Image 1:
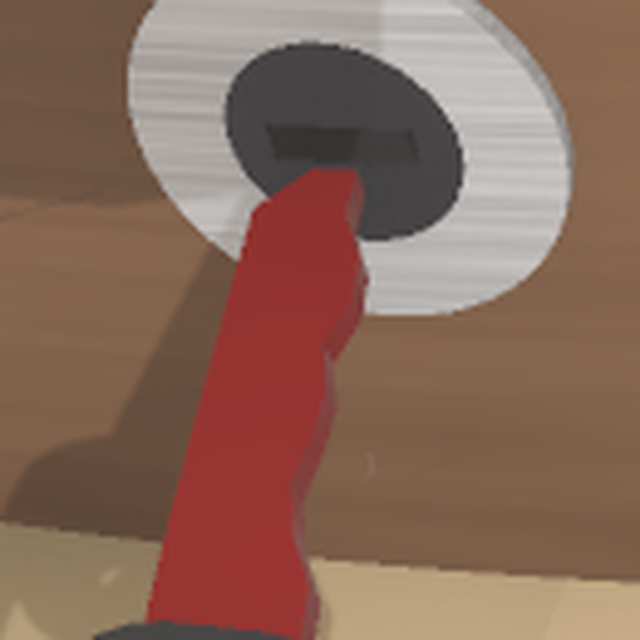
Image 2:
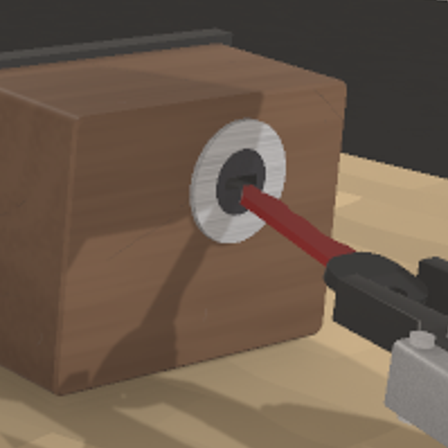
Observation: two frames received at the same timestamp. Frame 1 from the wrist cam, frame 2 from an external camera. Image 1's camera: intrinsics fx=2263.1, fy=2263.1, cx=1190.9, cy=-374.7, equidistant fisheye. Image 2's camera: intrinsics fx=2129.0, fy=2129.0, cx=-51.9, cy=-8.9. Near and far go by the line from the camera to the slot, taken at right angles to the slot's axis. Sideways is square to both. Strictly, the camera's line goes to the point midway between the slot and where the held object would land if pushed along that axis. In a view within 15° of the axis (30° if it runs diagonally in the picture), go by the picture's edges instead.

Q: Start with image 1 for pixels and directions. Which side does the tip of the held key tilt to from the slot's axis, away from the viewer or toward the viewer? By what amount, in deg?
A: 12° toward

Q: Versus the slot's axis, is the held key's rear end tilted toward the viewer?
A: No

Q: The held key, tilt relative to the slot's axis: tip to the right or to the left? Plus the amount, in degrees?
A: 7° left

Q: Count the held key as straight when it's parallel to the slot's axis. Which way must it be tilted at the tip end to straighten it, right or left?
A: right

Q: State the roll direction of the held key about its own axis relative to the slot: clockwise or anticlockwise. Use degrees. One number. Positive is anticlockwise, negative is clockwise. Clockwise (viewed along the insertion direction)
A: 0

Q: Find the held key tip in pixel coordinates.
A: [339, 180]

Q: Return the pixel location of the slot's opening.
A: [342, 144]

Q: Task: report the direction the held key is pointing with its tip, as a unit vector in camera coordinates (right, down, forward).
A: [-0.02, -0.65, 0.76]

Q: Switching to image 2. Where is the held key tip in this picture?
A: [246, 189]

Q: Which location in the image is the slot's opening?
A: [241, 182]

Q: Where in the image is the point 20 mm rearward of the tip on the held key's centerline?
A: [311, 237]

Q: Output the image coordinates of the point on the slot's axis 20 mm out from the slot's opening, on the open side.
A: [310, 207]

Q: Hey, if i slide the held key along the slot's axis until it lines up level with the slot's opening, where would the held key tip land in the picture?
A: [240, 187]

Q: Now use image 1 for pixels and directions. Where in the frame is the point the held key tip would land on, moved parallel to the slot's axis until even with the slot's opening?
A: [347, 161]
